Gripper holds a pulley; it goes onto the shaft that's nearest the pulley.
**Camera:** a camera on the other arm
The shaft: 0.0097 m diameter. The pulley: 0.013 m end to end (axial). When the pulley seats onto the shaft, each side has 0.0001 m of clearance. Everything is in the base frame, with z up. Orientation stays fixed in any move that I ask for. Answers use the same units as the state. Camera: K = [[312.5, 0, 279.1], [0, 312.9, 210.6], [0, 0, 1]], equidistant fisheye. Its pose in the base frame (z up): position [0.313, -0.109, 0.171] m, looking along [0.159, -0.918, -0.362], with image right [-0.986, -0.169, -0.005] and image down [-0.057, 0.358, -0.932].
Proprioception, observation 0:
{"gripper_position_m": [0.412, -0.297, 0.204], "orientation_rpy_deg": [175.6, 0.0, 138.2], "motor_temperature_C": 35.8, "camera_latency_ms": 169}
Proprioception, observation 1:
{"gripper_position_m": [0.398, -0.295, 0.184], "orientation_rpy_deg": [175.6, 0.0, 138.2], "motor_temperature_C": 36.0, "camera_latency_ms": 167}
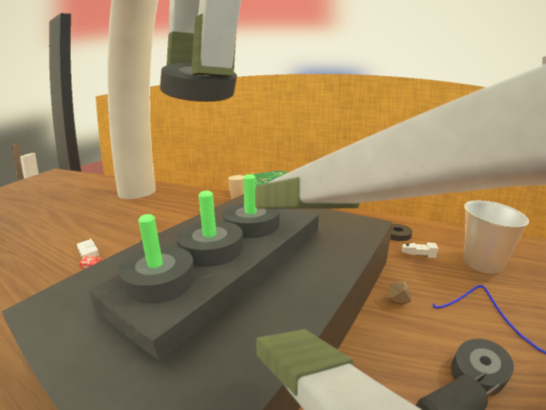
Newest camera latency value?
167 ms
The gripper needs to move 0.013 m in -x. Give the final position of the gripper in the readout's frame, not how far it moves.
[0.385, -0.295, 0.184]
